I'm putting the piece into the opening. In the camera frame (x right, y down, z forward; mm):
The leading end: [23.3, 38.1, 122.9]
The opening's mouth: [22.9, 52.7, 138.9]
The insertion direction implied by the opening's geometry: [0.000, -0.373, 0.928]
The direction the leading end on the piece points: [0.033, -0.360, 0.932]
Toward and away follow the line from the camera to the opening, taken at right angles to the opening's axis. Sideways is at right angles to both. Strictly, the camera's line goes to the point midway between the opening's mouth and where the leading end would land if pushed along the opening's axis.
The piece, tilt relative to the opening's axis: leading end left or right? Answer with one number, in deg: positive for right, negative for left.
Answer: +2

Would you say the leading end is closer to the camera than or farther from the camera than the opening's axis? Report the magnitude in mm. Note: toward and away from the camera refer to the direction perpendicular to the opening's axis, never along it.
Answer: 18.7 mm closer

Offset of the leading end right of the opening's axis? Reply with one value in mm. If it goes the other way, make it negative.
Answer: +5.2

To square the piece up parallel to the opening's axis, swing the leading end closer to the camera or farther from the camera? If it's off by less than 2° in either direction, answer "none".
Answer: none
